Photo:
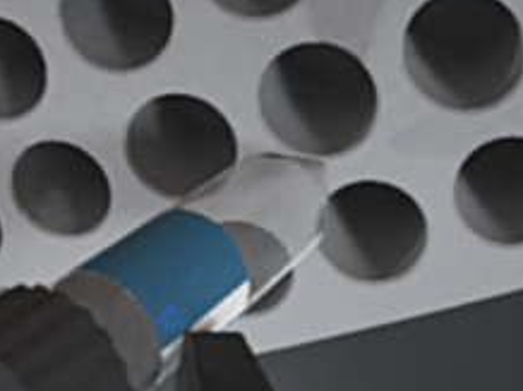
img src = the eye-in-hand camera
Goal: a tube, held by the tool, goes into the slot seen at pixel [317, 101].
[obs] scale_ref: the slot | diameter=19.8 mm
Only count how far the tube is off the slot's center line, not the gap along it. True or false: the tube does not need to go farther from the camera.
True

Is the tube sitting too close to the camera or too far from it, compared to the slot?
Too far

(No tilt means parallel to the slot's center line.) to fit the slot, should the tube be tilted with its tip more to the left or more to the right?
left

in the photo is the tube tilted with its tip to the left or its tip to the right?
right

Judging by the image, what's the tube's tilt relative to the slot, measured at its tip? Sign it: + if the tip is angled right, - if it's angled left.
20°

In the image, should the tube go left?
Yes

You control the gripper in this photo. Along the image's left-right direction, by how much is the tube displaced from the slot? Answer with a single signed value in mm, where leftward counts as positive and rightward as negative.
-3 mm

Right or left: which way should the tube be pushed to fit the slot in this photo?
It should be pushed to the left.
